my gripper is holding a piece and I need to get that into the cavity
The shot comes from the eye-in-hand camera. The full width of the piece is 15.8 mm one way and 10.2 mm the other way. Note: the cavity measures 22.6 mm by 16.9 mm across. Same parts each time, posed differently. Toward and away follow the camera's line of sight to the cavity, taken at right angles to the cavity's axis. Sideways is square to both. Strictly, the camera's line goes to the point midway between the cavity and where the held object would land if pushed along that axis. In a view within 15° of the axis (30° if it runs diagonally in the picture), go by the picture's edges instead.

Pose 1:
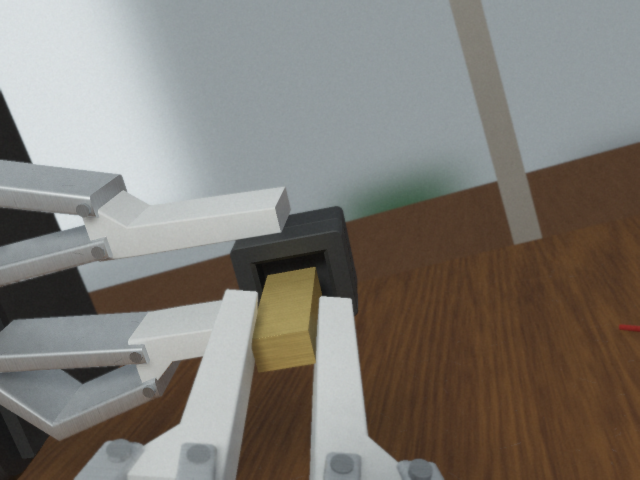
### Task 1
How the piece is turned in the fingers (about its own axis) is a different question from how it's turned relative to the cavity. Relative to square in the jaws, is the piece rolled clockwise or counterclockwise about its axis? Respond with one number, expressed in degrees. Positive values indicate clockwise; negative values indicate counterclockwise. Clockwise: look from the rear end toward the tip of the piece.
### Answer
-16
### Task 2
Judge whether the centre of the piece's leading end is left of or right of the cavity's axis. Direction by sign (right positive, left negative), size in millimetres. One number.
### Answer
0.1
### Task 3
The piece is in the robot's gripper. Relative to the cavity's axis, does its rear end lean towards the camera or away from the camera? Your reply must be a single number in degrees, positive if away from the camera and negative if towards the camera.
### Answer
0
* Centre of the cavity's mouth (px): [294, 283]

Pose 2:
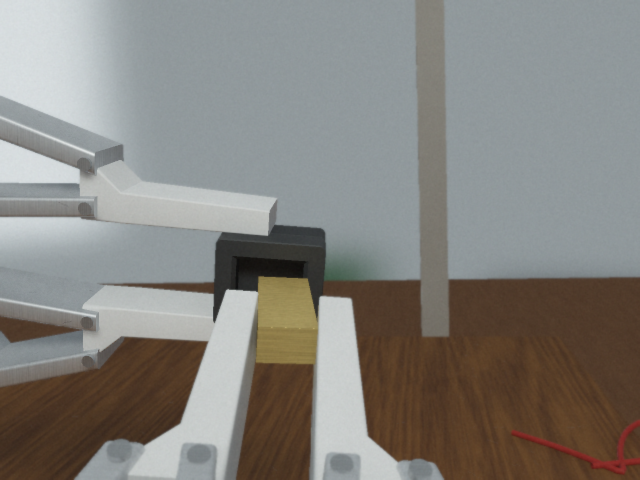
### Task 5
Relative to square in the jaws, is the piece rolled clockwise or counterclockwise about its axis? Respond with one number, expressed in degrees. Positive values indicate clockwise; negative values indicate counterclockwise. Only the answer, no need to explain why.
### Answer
0
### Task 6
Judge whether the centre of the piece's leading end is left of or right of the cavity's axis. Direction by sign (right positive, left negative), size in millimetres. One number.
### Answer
4.8
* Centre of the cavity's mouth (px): [268, 286]

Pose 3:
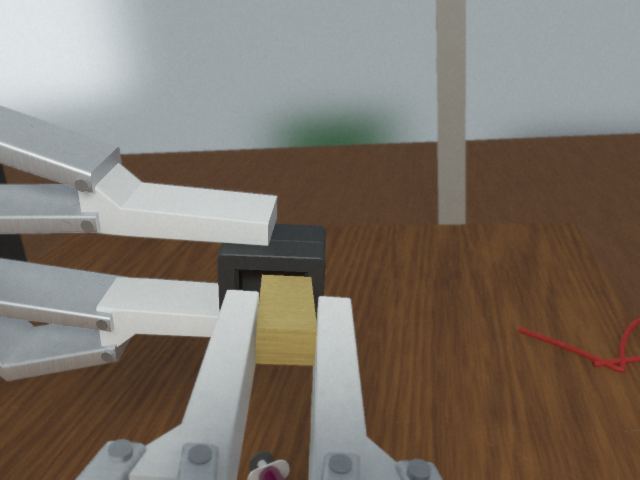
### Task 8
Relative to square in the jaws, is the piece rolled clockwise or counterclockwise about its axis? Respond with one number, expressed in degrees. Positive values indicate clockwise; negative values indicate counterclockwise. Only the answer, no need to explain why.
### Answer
0
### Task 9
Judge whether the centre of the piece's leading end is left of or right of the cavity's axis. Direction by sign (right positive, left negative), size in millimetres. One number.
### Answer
4.7
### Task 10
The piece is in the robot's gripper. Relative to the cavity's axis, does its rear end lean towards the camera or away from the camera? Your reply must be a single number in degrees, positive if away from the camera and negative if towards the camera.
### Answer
-11
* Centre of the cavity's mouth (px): [271, 295]

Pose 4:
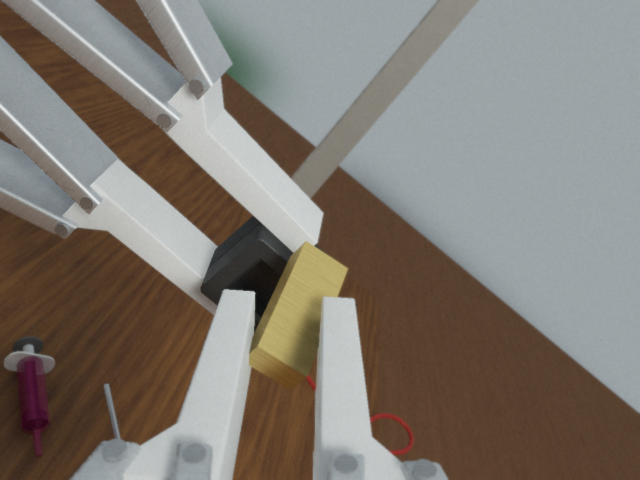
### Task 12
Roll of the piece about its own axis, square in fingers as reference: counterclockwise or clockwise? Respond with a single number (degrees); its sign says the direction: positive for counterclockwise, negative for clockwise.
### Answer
-27
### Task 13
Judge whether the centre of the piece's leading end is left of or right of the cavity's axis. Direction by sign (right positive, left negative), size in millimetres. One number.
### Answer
14.5
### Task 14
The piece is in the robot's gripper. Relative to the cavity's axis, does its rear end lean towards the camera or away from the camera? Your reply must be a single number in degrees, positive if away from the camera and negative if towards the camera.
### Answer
16
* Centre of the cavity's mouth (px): [267, 298]

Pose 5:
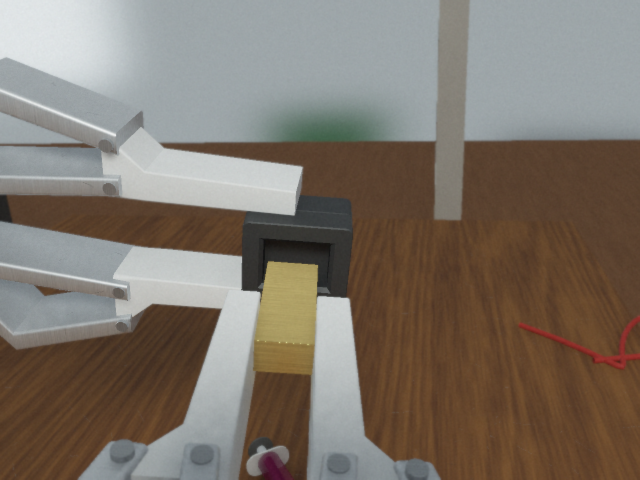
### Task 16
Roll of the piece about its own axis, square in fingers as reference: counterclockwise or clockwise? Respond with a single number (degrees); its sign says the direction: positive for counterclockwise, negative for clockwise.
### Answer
0
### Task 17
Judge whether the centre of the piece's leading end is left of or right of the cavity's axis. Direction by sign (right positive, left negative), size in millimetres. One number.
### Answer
-0.8
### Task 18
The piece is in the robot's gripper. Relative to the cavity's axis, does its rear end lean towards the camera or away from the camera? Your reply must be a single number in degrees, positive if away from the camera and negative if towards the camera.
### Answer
0
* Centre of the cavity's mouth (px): [295, 266]

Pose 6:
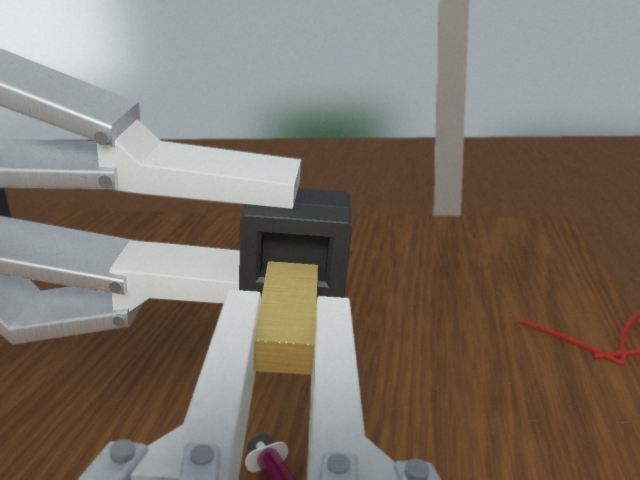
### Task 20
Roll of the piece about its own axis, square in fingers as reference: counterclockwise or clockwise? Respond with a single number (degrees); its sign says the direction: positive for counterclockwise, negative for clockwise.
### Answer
0
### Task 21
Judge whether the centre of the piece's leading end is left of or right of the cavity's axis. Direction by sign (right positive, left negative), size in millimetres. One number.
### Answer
0.0
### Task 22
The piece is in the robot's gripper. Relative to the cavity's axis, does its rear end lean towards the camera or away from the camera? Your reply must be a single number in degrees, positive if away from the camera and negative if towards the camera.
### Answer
0
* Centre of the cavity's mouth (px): [293, 260]

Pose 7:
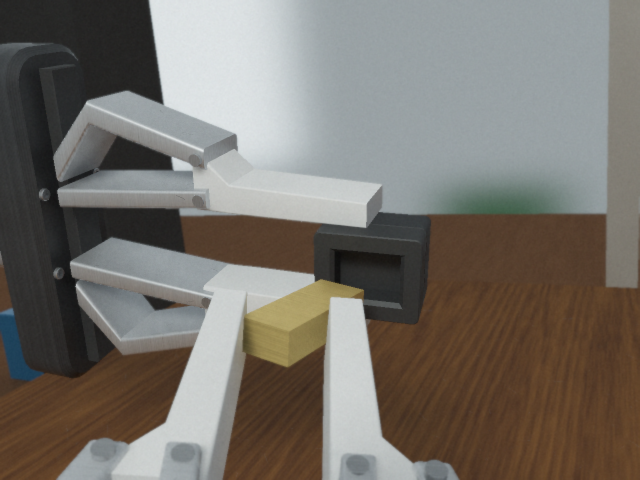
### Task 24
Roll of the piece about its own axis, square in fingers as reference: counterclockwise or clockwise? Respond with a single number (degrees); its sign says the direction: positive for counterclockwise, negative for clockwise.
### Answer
2
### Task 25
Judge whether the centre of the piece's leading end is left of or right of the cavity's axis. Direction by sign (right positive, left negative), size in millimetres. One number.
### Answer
-4.2
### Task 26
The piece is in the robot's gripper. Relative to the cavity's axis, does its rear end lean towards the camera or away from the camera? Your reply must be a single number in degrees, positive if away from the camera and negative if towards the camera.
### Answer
0
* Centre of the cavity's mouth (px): [366, 278]

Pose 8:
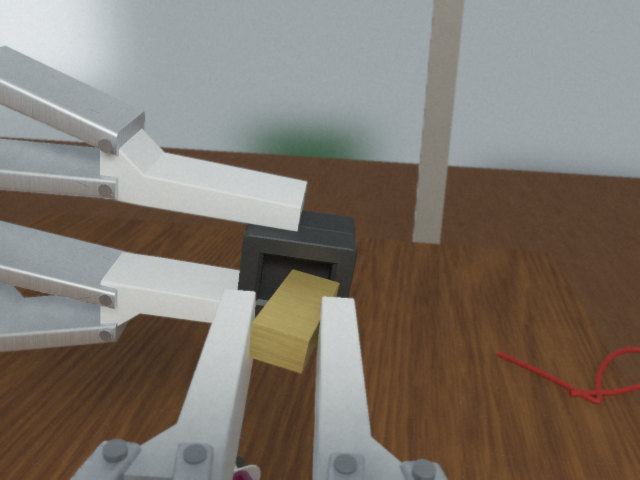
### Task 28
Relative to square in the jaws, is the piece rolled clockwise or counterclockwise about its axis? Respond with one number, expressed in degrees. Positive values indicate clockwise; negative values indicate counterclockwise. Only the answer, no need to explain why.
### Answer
8
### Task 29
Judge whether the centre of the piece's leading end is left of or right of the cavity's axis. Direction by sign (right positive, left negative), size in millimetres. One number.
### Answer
6.0
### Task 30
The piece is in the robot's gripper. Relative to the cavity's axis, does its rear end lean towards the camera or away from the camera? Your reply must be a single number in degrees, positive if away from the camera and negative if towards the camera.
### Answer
-8
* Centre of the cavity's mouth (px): [294, 284]
